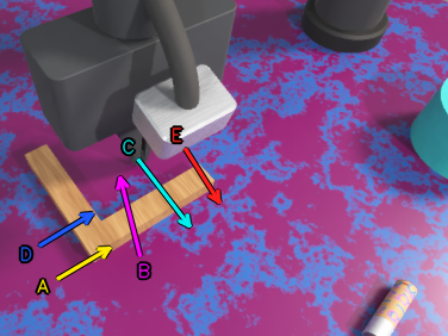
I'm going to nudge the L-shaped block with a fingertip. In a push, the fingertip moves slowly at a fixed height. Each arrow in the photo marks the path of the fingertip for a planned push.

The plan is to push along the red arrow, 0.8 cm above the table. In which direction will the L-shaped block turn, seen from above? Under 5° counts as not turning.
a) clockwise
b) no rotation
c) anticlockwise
a
